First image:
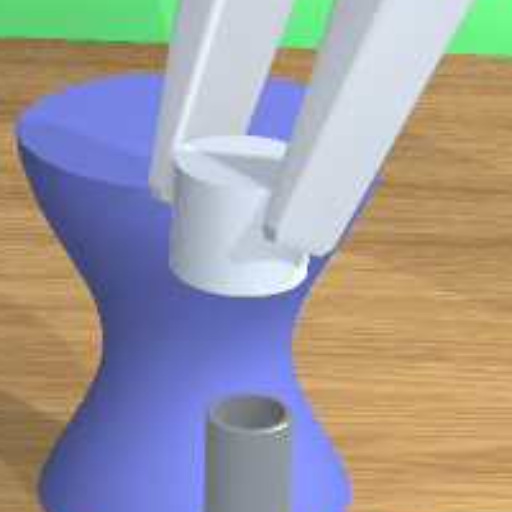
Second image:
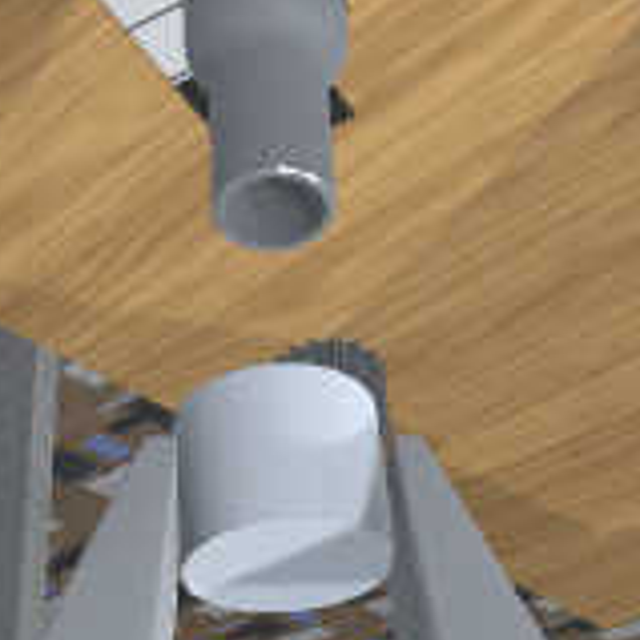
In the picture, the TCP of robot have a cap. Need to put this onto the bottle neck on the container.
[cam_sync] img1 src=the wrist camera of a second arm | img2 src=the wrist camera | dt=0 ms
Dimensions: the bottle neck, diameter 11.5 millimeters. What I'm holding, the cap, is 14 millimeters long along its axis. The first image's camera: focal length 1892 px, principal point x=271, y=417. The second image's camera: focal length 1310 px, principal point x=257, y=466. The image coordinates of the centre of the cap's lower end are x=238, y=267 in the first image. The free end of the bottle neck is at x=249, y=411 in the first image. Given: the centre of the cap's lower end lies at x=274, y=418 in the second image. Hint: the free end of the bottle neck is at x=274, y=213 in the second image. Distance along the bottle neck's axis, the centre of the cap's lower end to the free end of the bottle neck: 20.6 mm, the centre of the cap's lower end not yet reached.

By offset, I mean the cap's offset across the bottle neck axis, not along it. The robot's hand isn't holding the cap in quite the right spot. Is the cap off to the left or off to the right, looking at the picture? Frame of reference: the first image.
It's off to the left.
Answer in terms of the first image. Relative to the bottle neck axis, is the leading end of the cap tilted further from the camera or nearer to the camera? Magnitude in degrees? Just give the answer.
1.9 deg further
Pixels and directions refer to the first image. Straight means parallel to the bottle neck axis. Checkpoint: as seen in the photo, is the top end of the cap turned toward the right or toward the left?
right
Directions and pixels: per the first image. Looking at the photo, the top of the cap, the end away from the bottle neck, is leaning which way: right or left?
right
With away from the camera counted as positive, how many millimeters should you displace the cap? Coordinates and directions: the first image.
1.2 mm
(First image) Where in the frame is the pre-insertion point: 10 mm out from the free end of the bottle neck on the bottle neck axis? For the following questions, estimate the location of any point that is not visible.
x=252, y=341
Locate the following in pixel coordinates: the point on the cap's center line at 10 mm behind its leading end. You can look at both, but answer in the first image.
x=243, y=193
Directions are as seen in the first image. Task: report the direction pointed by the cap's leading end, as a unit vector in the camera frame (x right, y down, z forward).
[-0.07, 0.87, 0.49]
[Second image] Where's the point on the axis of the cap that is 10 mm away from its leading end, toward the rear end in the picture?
x=284, y=522
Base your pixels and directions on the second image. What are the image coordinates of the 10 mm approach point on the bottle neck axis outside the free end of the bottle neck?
x=278, y=301
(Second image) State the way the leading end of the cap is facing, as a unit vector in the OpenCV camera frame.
[-0.08, -0.86, 0.50]
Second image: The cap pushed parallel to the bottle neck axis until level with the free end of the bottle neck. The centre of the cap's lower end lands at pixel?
x=266, y=229
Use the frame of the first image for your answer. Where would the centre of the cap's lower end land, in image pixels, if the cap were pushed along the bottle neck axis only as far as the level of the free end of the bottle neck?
x=233, y=415
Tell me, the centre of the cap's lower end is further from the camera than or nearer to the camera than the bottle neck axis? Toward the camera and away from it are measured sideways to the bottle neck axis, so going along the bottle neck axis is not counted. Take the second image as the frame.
further
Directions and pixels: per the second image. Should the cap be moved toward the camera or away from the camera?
toward the camera
